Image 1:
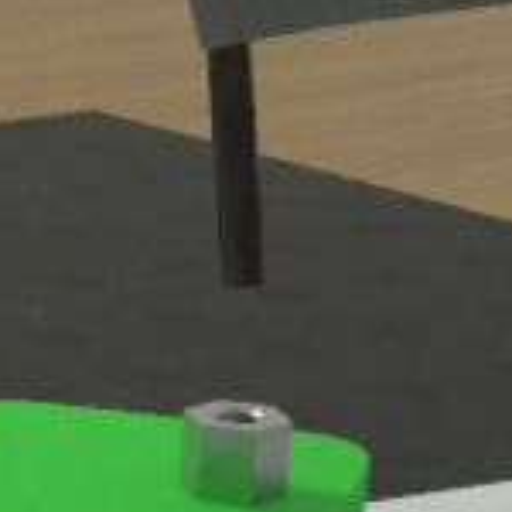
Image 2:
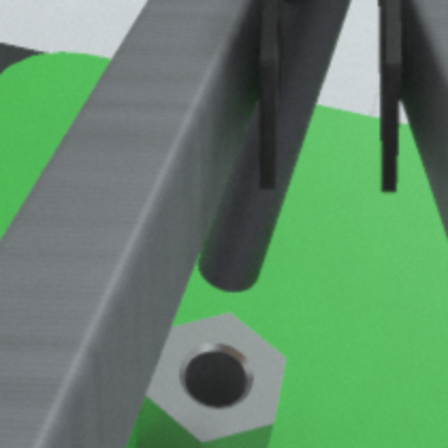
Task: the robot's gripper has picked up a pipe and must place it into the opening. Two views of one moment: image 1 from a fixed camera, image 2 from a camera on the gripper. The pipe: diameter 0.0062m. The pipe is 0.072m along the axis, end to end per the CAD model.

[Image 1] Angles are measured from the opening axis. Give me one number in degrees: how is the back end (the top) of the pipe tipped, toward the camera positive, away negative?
-5°
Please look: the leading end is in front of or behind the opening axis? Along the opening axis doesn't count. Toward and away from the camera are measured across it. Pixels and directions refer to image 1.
In front
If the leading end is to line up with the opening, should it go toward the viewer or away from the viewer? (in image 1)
Away
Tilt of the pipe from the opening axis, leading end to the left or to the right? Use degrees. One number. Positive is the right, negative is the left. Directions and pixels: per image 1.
8
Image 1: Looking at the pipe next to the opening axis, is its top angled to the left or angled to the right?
Left
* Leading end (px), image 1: (244, 284)
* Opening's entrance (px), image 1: (237, 415)
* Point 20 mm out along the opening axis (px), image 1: (247, 278)
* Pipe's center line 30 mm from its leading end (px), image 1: (230, 70)
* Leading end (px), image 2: (228, 267)
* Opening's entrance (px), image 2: (216, 375)
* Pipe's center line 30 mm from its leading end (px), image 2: (299, 46)
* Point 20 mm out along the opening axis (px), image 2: (239, 268)
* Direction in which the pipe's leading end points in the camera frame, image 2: [-0.22, 0.77, 0.60]
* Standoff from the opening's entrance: 19.4 mm
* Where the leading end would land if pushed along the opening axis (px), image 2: (206, 372)
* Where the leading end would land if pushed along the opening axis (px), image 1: (235, 417)
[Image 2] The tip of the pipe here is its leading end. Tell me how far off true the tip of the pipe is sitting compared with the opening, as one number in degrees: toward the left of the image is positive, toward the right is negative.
4°
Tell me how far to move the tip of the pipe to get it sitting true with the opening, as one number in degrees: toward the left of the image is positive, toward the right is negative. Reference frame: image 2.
-4°
